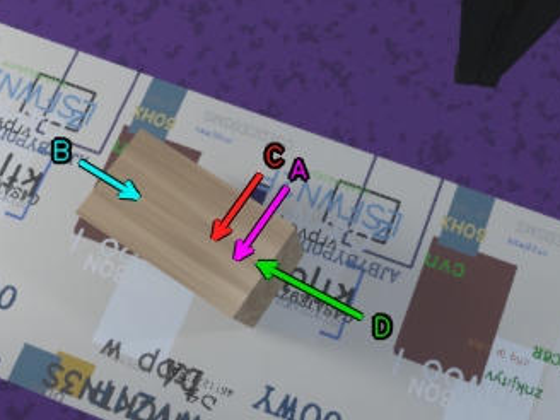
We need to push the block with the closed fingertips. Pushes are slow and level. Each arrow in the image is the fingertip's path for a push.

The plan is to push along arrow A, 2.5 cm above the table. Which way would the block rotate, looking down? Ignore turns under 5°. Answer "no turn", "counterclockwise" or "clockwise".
clockwise
